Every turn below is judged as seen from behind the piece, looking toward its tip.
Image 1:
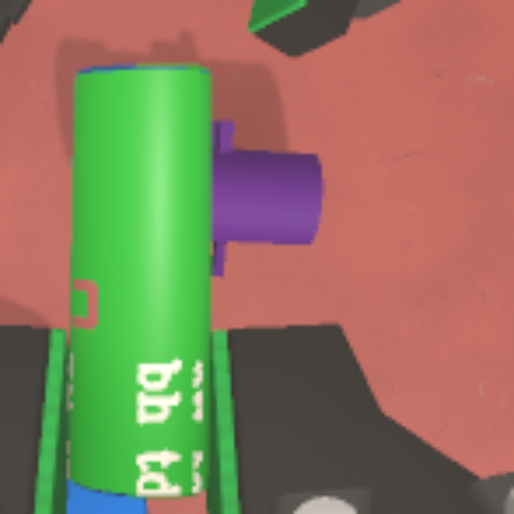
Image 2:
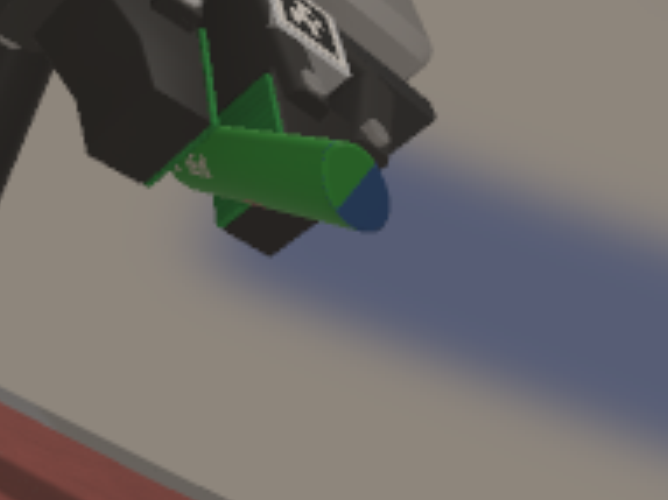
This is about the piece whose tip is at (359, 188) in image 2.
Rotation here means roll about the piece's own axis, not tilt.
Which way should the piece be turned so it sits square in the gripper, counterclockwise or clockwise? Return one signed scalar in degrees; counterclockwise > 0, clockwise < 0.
-18
